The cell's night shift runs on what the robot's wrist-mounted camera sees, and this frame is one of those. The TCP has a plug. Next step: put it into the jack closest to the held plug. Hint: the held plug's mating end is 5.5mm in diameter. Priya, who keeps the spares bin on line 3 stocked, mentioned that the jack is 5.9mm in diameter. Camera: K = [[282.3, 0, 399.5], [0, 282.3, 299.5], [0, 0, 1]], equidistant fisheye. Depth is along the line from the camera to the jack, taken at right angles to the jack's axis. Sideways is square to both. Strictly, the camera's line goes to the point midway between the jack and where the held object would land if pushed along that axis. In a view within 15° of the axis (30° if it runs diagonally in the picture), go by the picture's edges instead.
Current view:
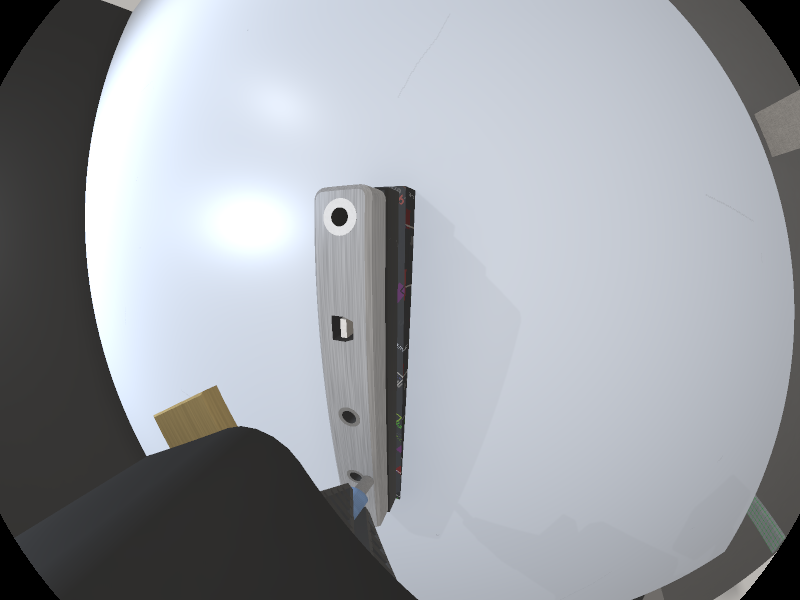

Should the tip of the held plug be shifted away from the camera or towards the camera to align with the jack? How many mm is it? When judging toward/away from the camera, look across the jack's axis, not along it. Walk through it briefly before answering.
Tip at [369, 478], jack at [356, 476]
Gap along the axis ≈ 0.3 mm
Pushed straight in, it lands at [369, 478]
Its miss has a component of 5.1 px towards the camera
Scale that way ≈ 1.22 px/mm
Offset = 5.1 / 1.22 = 4.2 mm
Final answer: away, 4.2 mm
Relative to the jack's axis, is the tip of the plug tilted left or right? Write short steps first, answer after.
Tip at [369, 478]
10 mm back along its center line: [358, 493]
If it were straight, that would be at [360, 495]
The difference has a component of 2.5 px left
At about 2.43 px/mm, that's 2.5 / 2.43 = 1.0 mm
Its tail end leans asin(1.0 / 10) = 6° that way, so its tip points right
Final answer: right
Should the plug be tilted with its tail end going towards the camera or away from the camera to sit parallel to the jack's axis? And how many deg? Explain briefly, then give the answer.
If it were straight, the plug would be seen about 55° from end-on
It's seen about 55° from end-on
Its tail end leans 55 - 55 = 0°
Final answer: 0°
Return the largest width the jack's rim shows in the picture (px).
13 px
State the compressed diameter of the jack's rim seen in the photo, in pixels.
7 px
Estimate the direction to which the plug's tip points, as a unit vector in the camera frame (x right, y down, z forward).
[0.39, -0.18, 0.90]
